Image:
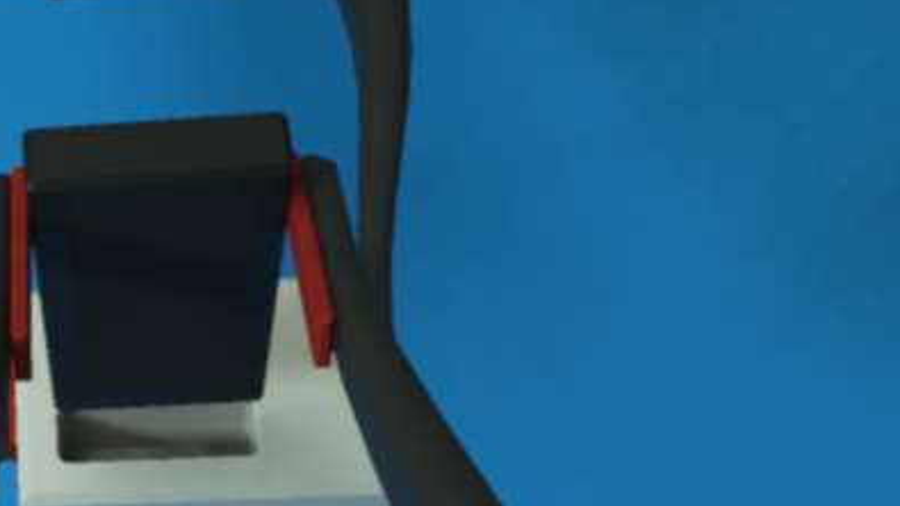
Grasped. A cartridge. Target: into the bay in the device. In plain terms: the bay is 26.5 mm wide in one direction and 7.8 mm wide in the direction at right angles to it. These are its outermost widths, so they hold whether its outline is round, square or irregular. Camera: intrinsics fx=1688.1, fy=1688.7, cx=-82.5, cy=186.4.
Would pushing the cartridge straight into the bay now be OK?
Yes. It's lined up and straight, so guide it straight in.

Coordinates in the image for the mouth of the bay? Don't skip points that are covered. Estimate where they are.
(157, 430)

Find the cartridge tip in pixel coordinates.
(156, 382)

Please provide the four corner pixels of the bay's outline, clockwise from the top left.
(56, 408), (254, 399), (260, 454), (58, 462)

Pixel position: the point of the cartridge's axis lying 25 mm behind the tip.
(156, 293)

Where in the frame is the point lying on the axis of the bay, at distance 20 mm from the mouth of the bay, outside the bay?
(157, 369)

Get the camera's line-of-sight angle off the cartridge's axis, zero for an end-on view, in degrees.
24°

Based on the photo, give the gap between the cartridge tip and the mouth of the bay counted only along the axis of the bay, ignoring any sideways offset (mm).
16.2 mm

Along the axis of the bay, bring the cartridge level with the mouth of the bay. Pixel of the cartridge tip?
(156, 431)
